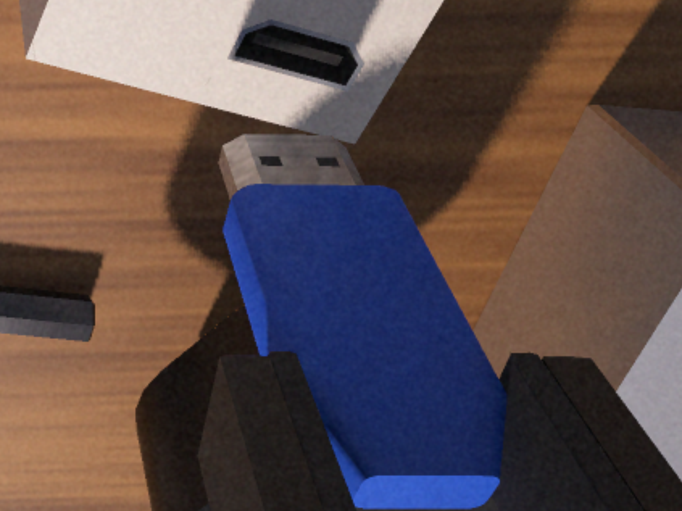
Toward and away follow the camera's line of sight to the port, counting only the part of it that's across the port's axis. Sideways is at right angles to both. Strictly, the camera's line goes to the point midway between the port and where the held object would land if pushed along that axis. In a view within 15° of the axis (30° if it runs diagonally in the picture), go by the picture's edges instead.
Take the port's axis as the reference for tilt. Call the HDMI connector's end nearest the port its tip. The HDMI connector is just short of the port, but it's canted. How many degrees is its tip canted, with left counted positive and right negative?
-4.4°
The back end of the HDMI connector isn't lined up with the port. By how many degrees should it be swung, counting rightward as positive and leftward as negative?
+4.4°
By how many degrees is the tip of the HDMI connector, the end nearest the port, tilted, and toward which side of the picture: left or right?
4.4° to the right
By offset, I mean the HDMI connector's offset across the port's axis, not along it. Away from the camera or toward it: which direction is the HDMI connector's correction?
Toward the camera.
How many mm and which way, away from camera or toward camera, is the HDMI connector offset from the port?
5 mm away from the camera.
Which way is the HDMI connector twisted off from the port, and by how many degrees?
Counterclockwise, 16.2°
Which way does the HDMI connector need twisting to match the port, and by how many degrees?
Clockwise, 16.2°
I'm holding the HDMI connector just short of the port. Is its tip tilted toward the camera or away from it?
Toward the camera.
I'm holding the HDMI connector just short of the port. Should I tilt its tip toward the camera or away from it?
Away from the camera.
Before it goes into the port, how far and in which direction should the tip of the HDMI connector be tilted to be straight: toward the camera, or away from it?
5.4° away from the camera
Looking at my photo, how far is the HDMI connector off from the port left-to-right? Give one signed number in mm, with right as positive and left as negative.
-7 mm
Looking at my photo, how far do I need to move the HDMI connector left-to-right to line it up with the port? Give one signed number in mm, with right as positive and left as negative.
+7 mm
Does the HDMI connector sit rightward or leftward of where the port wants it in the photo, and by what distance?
Leftward, 7 mm
